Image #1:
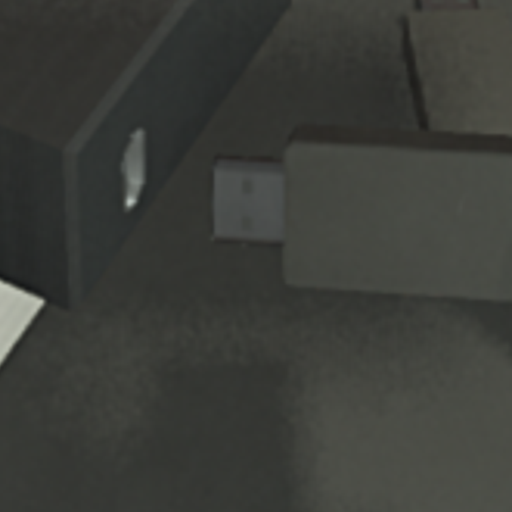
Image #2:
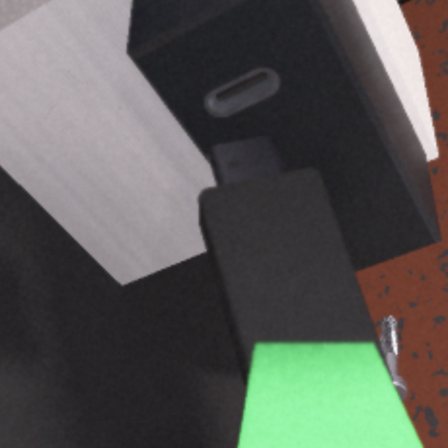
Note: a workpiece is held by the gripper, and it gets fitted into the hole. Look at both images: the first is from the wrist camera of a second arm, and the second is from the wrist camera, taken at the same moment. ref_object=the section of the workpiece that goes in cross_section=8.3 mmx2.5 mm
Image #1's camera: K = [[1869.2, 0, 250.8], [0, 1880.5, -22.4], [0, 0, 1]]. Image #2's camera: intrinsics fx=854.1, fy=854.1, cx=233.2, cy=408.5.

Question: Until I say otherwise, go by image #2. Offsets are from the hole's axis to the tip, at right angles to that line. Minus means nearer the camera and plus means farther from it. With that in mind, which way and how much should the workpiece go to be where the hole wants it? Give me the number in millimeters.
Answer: -1.3 mm
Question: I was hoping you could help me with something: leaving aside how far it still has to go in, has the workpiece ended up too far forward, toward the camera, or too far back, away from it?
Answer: back
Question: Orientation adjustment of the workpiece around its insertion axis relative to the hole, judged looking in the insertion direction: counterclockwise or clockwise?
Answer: counterclockwise
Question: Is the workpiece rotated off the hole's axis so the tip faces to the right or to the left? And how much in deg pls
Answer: left, 14 degrees
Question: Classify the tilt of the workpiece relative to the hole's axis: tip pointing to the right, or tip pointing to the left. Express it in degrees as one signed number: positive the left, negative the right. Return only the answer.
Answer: 14
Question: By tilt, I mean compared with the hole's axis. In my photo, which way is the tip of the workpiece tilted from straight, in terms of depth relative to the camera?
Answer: Toward the camera
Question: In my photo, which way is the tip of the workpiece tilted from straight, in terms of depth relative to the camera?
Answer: Toward the camera
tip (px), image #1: [214, 198]
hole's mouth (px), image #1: [133, 170]
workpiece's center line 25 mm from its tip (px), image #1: [484, 216]
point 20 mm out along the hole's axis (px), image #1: [327, 249]
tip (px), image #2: [241, 145]
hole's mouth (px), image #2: [241, 92]
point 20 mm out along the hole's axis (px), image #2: [242, 210]
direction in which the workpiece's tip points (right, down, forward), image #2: [-0.25, -0.90, 0.36]
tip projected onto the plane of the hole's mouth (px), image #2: [240, 102]
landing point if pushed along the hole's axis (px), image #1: [139, 168]
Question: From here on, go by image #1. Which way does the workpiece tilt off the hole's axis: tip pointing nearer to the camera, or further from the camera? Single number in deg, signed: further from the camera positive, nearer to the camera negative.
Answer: -5
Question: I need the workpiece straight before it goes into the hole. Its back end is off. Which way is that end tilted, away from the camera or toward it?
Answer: Away from the camera.
